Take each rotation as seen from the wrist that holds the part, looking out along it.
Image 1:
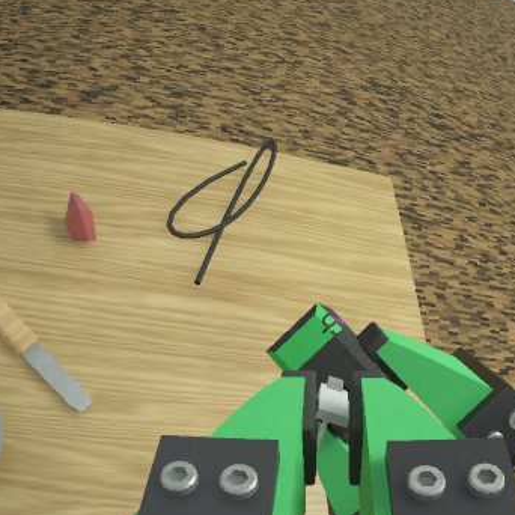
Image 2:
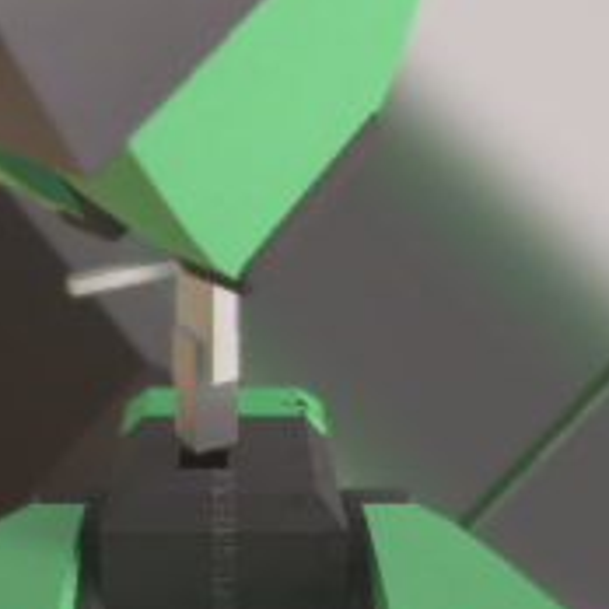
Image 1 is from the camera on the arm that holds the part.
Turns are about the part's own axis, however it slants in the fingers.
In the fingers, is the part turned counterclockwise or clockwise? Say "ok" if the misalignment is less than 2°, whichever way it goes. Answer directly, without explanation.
Clockwise
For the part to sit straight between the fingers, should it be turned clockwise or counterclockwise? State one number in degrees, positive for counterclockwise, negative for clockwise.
+19
